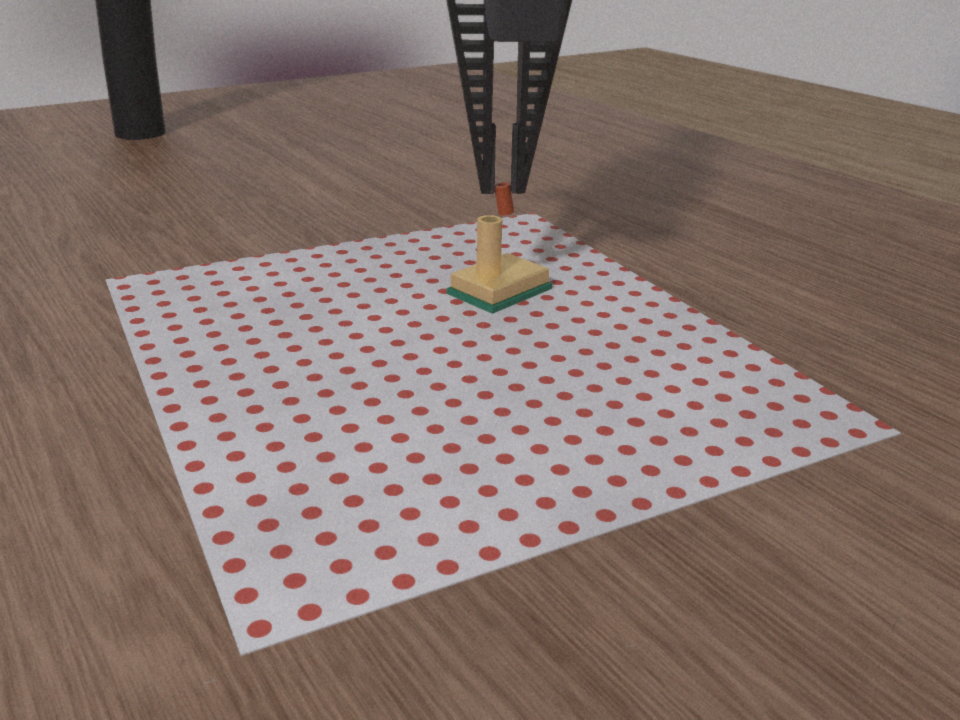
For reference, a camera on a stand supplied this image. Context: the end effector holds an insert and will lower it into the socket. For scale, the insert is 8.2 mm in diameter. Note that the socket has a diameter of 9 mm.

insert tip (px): [506, 212]
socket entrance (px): [489, 219]
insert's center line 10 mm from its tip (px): [503, 194]
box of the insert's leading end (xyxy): [498, 209, 514, 215]
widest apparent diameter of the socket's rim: 17 px
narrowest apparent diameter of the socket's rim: 6 px
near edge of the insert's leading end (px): [506, 215]
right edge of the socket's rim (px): [498, 219]
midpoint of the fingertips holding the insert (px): [502, 192]
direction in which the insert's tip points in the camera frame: [0.17, 0.86, 0.49]
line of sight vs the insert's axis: 70°
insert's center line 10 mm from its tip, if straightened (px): [506, 193]
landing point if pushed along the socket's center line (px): [506, 219]

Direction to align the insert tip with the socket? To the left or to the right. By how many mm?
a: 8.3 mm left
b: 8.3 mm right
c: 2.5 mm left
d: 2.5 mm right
a

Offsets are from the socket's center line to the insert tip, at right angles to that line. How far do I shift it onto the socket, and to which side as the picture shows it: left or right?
8.3 mm to the left

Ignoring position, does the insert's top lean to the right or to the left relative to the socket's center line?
left

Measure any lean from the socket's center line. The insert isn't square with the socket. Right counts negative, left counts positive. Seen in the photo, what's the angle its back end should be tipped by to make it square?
-11°
